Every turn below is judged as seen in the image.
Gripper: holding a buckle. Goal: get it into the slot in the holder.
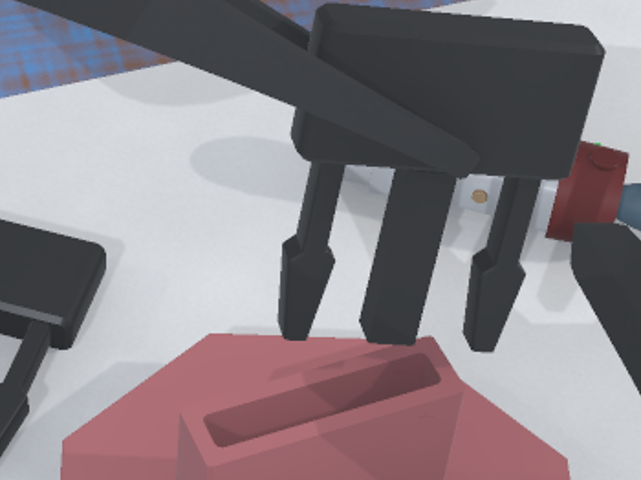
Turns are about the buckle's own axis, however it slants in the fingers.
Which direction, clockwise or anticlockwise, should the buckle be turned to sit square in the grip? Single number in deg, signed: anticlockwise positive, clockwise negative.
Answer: 15.6
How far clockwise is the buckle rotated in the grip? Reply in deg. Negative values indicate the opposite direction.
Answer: 15.6
